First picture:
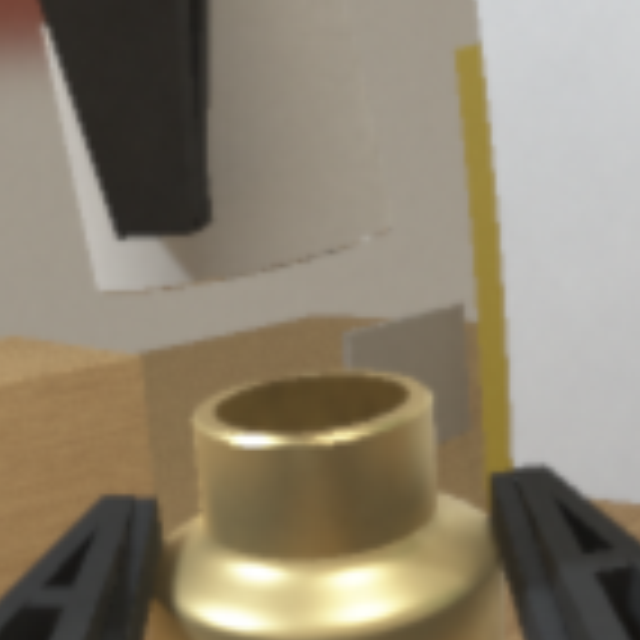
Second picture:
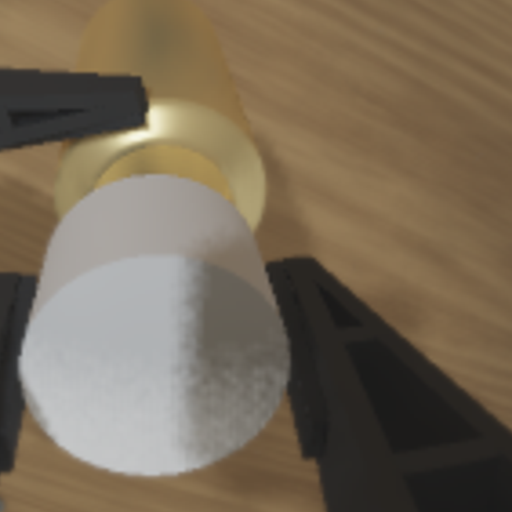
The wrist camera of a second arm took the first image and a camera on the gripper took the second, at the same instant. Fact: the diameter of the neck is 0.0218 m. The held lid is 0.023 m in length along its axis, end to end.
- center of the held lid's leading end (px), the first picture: [245, 257]
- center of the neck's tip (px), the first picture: [311, 401]
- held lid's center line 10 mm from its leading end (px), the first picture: [221, 145]
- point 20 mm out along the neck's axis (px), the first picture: [291, 181]
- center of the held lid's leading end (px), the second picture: [152, 273]
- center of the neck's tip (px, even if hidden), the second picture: [164, 246]
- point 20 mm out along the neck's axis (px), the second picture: [169, 329]
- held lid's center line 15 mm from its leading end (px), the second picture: [154, 333]
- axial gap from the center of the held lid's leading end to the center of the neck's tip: 13.9 mm
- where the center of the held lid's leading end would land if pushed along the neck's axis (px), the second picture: [150, 220]
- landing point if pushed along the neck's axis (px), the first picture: [260, 408]
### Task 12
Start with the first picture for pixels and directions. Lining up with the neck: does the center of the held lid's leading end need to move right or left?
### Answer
right
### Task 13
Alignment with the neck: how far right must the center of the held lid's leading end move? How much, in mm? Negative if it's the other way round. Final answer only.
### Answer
4.7
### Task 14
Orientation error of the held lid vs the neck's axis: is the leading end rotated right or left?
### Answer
right
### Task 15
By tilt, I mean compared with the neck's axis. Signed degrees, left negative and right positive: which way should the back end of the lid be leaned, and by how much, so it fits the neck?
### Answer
+6°
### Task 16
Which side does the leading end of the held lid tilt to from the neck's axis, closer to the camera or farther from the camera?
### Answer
closer
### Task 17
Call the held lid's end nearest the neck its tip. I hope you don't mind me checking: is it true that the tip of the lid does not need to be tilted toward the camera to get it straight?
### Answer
Yes
